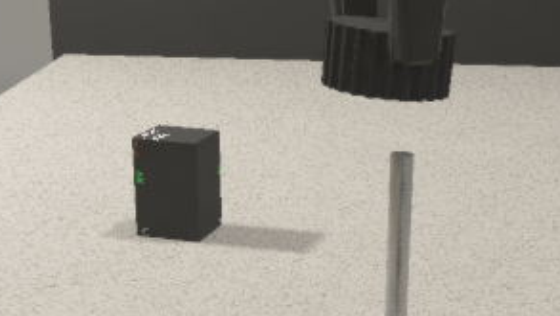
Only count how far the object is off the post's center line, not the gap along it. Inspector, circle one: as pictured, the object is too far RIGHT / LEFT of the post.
Left

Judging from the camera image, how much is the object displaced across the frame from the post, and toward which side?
5 mm toward the left

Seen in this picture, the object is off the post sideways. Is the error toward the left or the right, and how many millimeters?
Toward the left, 5 mm

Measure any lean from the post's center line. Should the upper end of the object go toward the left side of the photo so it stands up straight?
Yes
